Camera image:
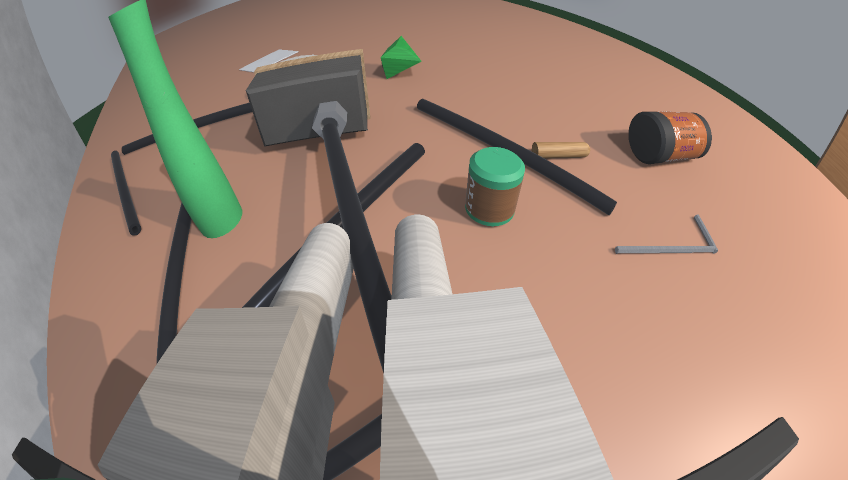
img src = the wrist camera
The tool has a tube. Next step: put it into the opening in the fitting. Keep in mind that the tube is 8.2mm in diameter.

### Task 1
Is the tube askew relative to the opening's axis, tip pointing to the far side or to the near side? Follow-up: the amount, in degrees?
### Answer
far side, 8°
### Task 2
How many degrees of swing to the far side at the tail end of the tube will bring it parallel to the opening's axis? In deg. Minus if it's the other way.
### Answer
8
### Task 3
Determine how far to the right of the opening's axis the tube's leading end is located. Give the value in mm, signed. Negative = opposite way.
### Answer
1
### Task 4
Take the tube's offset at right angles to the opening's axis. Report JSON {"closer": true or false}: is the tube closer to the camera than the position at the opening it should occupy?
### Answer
{"closer": false}
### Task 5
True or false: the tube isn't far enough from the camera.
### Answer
False
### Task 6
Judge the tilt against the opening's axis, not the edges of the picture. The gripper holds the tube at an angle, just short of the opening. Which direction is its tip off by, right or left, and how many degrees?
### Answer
Left, 9 degrees
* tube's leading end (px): (329, 130)
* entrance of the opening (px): (329, 125)
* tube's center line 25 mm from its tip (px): (335, 152)
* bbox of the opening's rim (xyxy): [320, 118, 337, 132]
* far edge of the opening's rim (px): (328, 132)
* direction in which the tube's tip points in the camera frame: [-0.33, -0.66, 0.68]
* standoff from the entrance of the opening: 3 mm
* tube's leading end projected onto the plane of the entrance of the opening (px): (330, 127)
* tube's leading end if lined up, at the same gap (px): (328, 128)
